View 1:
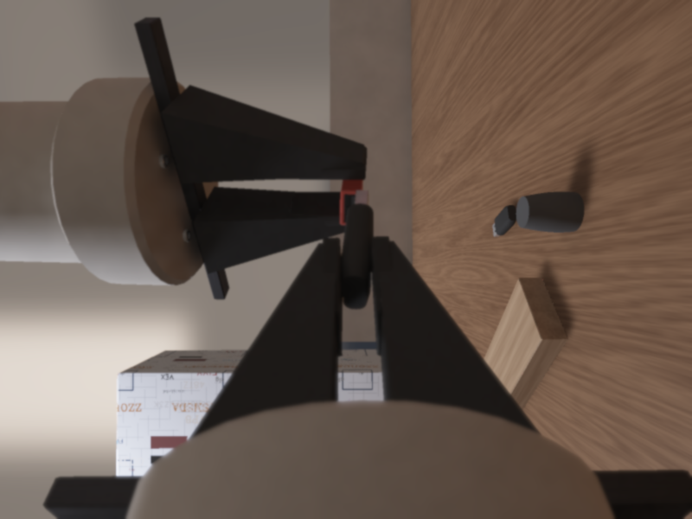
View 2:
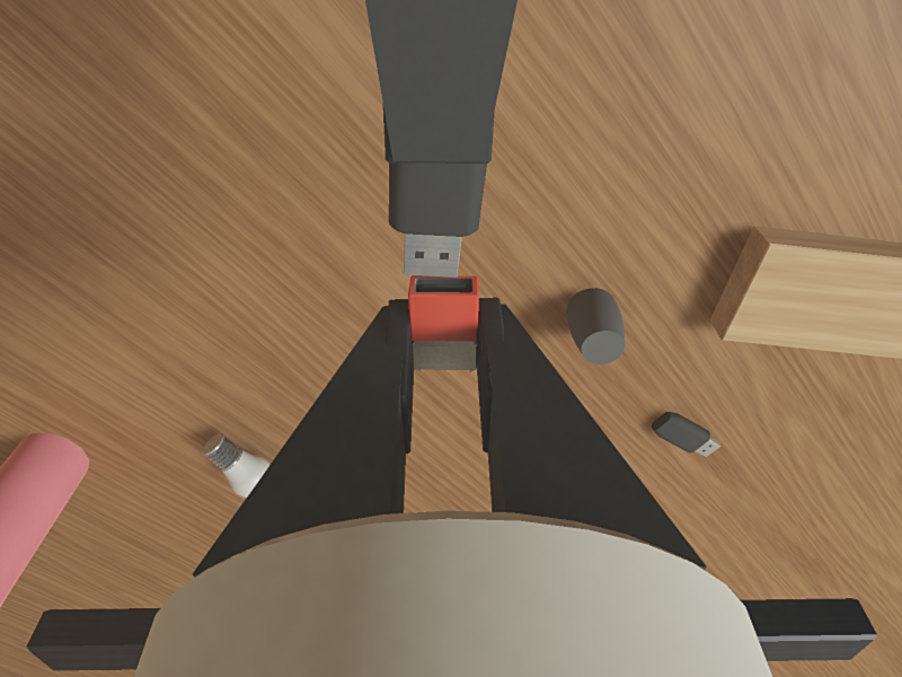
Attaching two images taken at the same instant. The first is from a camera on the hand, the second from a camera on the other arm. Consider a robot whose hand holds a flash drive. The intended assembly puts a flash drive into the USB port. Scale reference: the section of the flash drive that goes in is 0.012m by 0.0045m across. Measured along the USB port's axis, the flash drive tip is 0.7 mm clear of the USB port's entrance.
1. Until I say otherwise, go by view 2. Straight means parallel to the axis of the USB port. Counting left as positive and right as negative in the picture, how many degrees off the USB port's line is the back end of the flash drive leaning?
-5°

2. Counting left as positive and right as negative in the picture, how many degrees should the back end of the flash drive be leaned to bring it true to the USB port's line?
5°

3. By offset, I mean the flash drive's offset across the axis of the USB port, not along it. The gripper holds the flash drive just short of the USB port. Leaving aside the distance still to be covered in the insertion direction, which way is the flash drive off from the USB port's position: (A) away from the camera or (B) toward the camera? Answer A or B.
A

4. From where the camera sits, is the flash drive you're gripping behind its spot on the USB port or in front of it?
Behind

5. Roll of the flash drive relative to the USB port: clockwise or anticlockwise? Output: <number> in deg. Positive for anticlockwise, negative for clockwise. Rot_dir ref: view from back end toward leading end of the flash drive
3

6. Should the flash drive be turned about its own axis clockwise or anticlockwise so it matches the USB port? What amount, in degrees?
Clockwise, 3°
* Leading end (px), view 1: (362, 203)
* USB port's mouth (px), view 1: (350, 208)
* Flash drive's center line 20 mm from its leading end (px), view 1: (359, 239)
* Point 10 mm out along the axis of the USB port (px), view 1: (349, 224)
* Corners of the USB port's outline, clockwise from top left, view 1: (344, 193), (358, 194), (357, 223), (343, 222)
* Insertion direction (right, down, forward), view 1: [0.08, -0.63, 0.78]
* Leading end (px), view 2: (430, 270)
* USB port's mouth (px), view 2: (443, 285)
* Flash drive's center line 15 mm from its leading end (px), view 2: (434, 211)
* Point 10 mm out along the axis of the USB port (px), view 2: (443, 246)
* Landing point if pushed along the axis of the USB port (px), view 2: (430, 273)
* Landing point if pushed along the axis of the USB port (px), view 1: (362, 202)

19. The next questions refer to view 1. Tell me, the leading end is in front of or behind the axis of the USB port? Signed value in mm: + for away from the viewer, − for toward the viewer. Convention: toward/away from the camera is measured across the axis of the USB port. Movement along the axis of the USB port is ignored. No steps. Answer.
-3.4

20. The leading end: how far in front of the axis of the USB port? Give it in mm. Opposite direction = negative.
3.4
